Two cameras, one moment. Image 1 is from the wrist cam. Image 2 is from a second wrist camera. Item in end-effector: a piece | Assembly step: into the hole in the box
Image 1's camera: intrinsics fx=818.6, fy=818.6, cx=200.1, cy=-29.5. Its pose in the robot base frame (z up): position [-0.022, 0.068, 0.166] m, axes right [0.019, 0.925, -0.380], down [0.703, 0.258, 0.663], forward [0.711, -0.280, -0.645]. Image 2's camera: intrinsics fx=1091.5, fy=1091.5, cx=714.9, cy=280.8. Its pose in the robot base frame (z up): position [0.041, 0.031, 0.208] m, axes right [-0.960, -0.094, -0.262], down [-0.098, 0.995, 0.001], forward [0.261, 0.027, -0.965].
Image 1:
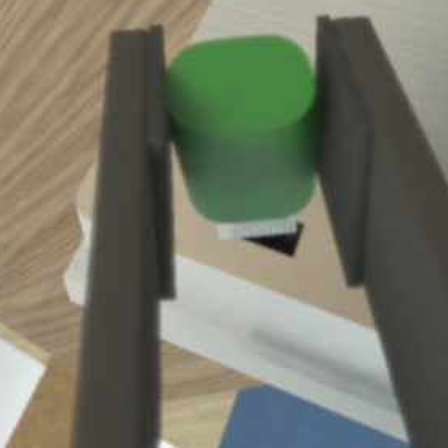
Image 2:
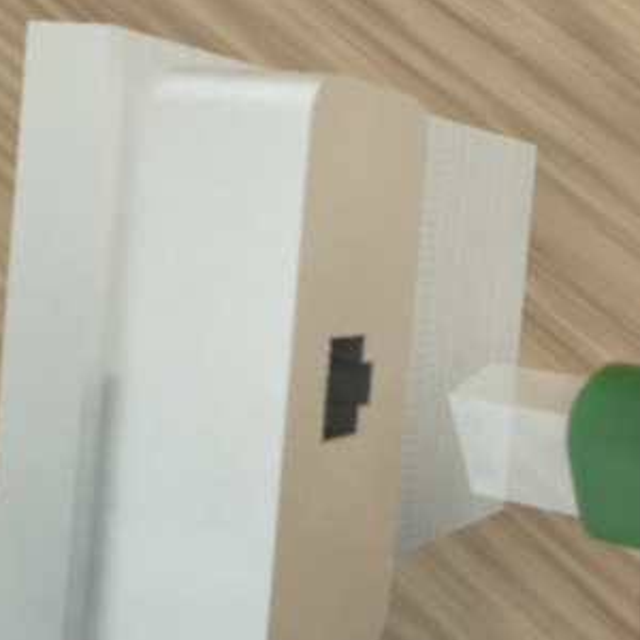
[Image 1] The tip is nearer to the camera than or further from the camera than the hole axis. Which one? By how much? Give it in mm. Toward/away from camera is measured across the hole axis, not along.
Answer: 9 mm nearer
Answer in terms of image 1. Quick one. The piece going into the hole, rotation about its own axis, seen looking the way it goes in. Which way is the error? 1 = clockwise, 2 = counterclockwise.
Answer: 2
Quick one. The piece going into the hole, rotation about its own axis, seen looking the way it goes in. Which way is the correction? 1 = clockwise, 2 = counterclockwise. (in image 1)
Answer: 1
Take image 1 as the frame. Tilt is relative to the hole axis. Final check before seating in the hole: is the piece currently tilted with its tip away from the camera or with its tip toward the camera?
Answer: It is tilted with its tip 10° away from the camera.
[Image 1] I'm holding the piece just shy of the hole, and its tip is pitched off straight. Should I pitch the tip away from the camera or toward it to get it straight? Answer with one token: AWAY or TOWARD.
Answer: TOWARD
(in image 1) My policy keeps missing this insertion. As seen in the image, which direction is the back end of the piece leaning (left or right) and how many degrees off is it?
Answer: Left, 3 degrees
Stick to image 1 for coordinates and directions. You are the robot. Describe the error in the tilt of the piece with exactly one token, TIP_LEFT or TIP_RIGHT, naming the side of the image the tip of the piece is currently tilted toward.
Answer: TIP_RIGHT
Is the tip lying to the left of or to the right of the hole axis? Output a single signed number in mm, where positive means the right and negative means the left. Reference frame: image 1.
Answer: -2
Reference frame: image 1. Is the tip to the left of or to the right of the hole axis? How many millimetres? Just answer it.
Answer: 2 mm left
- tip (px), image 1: [255, 214]
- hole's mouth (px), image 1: [267, 229]
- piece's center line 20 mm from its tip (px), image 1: [249, 164]
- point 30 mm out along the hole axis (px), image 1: [275, 135]
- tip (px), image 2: [478, 427]
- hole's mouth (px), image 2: [343, 387]
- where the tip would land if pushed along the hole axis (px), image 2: [290, 399]
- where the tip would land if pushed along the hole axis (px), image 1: [251, 278]
